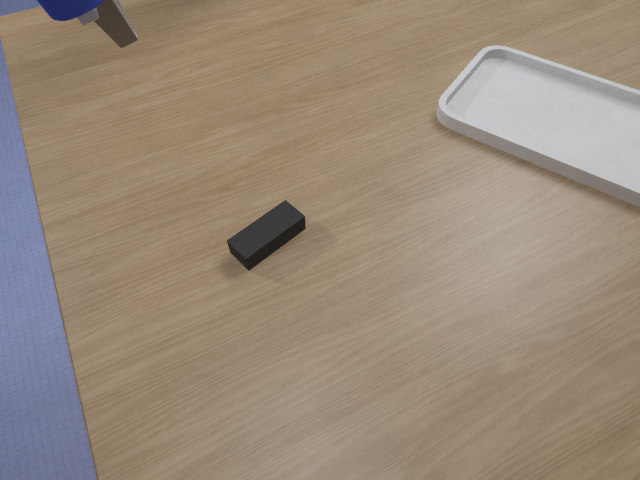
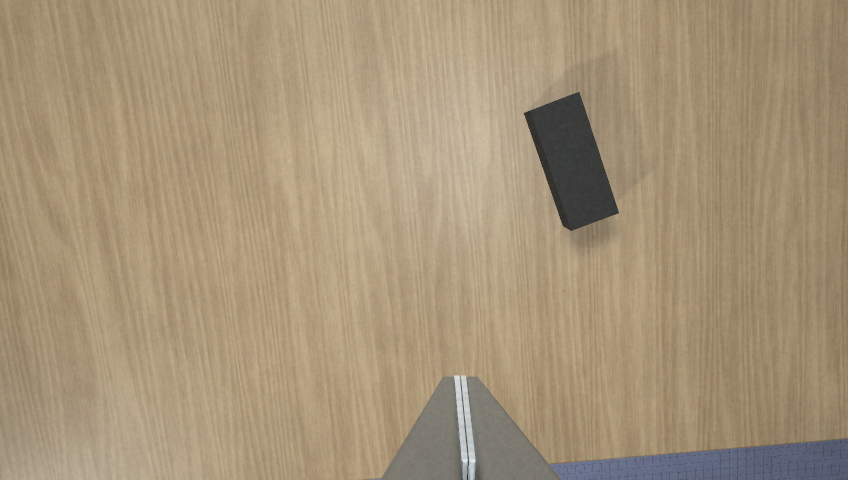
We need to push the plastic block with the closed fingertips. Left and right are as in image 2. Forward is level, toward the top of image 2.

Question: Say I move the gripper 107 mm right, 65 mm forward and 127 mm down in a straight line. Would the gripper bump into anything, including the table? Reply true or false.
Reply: false
